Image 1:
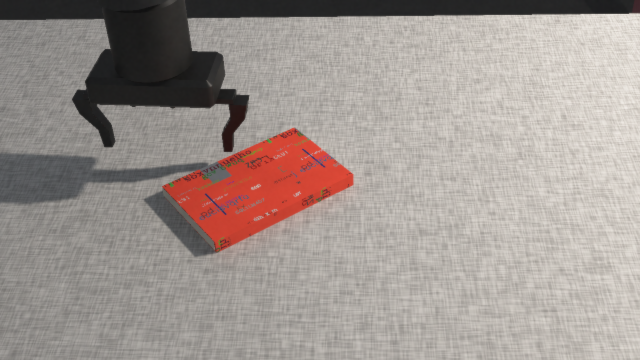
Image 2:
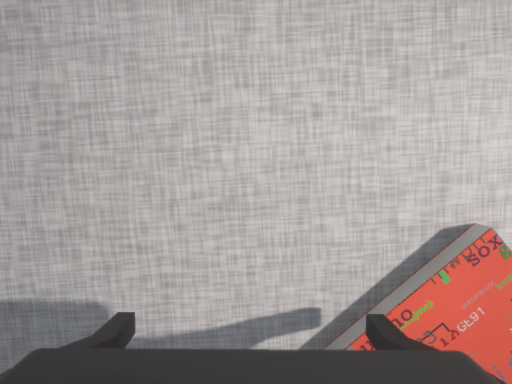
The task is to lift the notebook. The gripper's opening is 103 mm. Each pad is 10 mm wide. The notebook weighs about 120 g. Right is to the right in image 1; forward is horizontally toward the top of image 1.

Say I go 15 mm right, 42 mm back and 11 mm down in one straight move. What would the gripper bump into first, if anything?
The notebook
